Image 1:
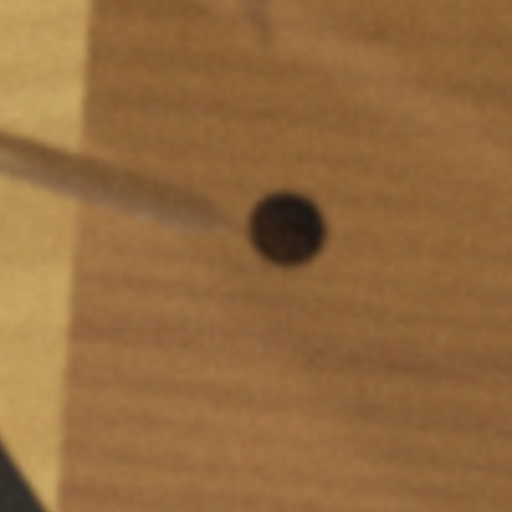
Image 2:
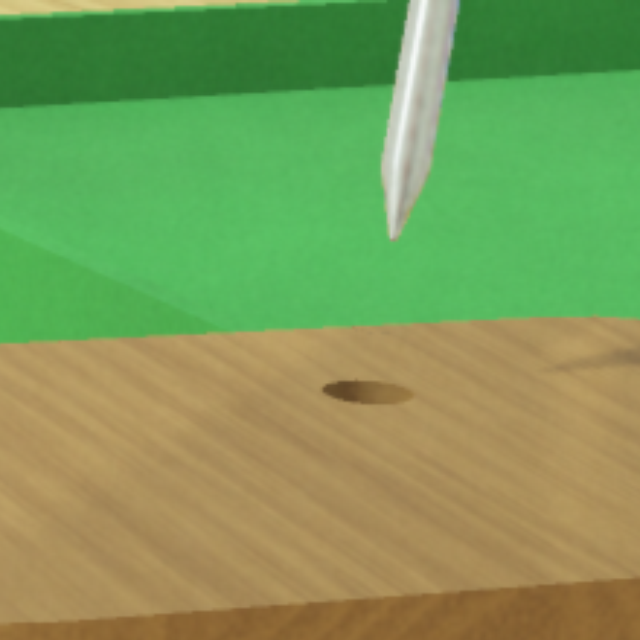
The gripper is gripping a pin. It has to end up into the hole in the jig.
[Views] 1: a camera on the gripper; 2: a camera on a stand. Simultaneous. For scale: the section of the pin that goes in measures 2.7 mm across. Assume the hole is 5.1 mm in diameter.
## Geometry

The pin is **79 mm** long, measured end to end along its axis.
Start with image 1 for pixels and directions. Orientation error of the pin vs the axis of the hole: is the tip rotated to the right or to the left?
right
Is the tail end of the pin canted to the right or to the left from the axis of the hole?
left
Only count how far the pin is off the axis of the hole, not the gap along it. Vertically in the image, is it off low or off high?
High
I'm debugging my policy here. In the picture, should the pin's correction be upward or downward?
Downward
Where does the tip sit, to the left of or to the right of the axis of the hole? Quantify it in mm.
left, 2 mm
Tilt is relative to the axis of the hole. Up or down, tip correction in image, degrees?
Up 19°
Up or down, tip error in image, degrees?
Down 19°
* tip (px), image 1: (232, 224)
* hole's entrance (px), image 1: (286, 229)
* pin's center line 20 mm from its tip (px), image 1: (38, 164)
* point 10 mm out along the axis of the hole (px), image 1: (256, 264)
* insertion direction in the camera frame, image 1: [0.41, -0.17, 0.90]
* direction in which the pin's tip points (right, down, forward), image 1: [0.72, 0.20, 0.66]
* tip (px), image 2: (393, 240)
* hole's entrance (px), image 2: (368, 392)
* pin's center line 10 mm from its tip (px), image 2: (422, 69)
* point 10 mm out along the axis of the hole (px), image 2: (382, 212)
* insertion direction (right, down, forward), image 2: [-0.04, 0.94, 0.33]
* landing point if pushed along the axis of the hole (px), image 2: (382, 381)
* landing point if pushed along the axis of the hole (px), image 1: (257, 198)
